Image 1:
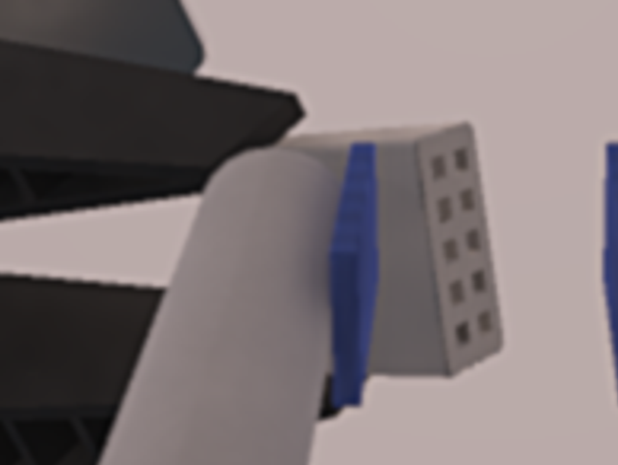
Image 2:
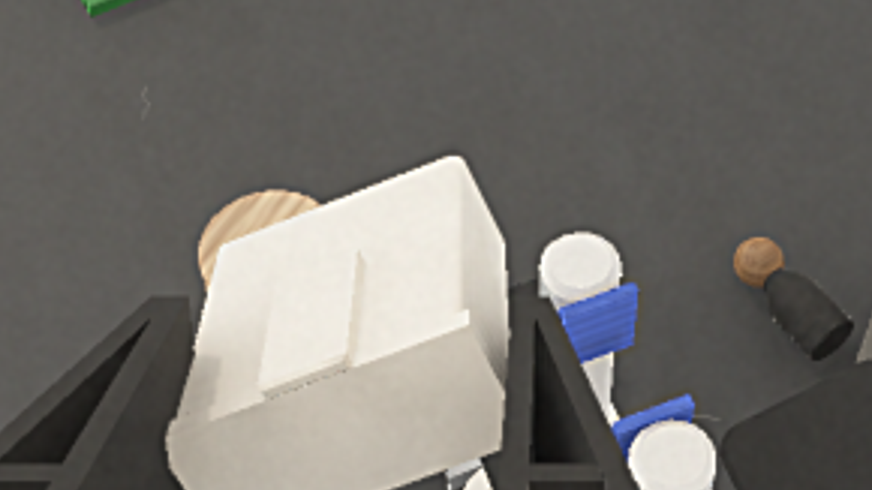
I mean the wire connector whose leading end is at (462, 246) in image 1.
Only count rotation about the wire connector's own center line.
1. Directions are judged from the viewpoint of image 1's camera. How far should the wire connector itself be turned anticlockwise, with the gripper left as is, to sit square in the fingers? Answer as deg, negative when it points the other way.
+22
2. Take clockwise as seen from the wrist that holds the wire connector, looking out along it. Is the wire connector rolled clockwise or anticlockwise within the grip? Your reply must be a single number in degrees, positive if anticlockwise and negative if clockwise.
+22
